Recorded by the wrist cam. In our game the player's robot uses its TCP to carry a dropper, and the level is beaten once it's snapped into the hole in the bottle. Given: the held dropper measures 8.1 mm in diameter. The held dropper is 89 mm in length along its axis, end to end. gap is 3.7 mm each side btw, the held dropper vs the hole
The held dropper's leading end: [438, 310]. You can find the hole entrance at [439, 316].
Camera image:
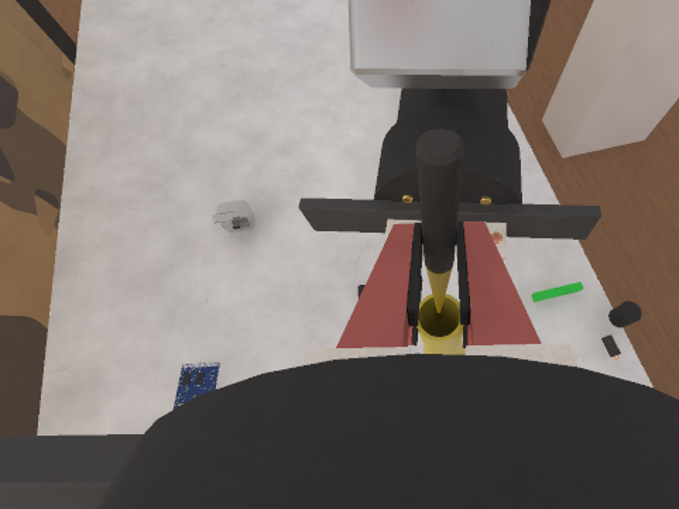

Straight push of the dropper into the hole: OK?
Not yet. Swing the dropper's rear end 3 deg to the left, pivoting on its tip. Then push it straight in.
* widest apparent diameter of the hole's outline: 42 px
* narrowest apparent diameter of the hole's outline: 40 px
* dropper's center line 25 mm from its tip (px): [439, 285]
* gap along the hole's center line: 0 mm
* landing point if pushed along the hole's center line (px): [438, 311]
